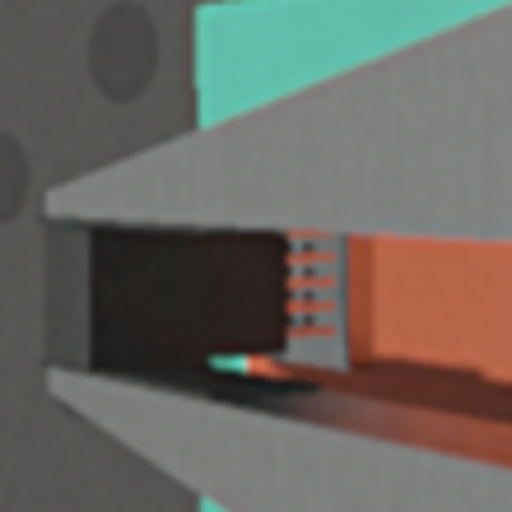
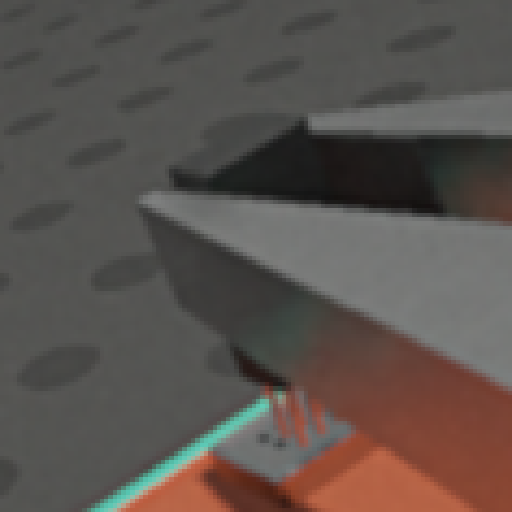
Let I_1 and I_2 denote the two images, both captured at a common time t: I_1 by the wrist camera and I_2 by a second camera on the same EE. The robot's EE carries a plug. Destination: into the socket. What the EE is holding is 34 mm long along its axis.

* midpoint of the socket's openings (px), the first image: (298, 272)

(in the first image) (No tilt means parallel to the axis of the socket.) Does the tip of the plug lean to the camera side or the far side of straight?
It leans to the far side, by 3°.
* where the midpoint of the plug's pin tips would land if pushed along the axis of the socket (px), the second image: (334, 430)
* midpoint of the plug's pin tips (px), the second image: (329, 417)
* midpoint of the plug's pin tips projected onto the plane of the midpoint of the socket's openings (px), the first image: (333, 279)

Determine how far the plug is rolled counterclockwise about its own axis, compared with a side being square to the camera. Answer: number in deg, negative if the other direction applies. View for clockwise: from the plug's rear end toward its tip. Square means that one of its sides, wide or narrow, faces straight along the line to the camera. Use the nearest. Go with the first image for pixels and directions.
-8

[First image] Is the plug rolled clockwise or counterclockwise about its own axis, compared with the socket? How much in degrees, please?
0°
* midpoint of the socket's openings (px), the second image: (307, 418)

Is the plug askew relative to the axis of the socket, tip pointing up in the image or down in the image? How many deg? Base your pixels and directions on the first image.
0°
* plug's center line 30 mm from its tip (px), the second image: (247, 174)
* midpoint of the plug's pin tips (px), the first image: (321, 280)
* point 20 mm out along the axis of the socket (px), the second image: (248, 262)
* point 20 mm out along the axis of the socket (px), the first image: (149, 281)

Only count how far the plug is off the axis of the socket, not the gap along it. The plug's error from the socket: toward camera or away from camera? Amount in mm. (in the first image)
Toward camera, 4.5 mm.
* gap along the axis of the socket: 1.7 mm
